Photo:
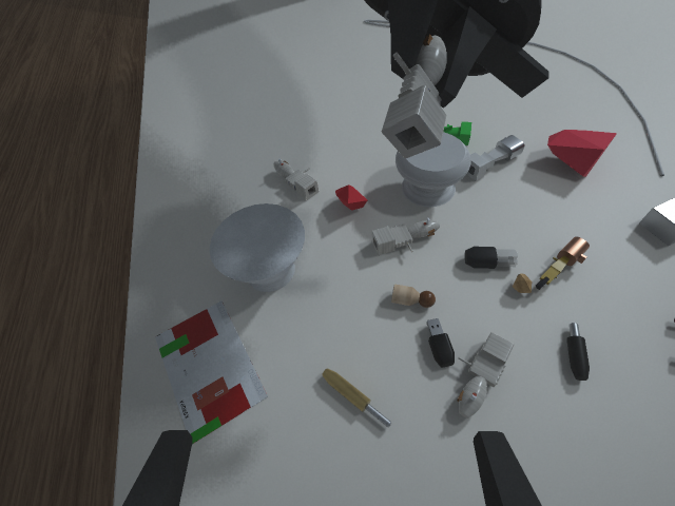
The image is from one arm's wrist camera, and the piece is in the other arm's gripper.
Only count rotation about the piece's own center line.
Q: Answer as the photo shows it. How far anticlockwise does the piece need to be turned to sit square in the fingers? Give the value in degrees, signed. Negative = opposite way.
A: 18
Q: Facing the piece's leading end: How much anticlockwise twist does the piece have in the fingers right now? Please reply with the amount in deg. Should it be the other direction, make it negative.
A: -18
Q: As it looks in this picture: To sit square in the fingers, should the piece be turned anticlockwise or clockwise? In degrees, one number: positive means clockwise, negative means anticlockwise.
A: -18
